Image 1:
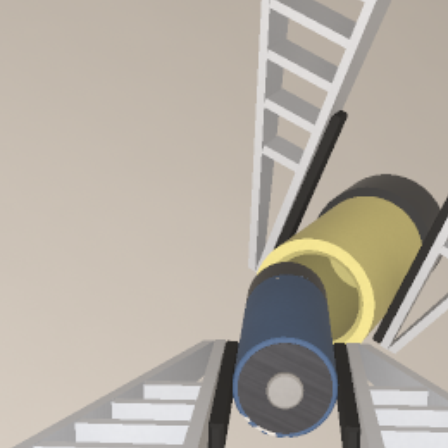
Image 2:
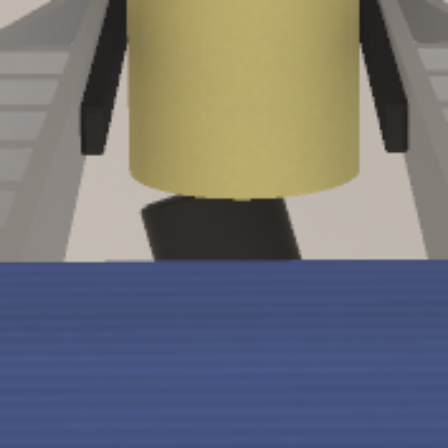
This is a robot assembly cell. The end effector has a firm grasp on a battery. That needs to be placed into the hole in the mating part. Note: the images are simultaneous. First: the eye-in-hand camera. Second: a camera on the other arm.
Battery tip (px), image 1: (286, 300)
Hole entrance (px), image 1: (312, 300)
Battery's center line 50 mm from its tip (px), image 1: (285, 389)
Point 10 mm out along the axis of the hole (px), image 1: (293, 318)
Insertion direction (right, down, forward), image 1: [0.38, -0.32, 0.87]
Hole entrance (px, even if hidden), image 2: (244, 167)
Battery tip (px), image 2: (206, 187)
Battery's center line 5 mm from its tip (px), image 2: (220, 235)
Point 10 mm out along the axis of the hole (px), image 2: (245, 265)
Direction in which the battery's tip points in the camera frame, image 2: [-0.28, -0.95, 0.10]
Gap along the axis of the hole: 2.3 mm
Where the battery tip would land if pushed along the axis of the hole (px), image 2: (206, 164)
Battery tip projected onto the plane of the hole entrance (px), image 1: (291, 296)
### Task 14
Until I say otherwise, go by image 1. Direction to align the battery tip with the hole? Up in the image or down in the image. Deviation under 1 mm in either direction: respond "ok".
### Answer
ok
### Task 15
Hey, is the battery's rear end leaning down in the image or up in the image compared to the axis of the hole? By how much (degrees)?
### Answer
Up, 4.8 degrees
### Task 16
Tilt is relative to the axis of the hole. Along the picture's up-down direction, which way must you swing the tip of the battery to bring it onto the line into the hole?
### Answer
Upward
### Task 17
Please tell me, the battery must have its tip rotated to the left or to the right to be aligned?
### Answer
To the right.
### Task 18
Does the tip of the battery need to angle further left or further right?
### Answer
Further right
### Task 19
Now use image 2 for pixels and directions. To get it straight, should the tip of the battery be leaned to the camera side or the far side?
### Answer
Lean it 13.1° to the camera side.
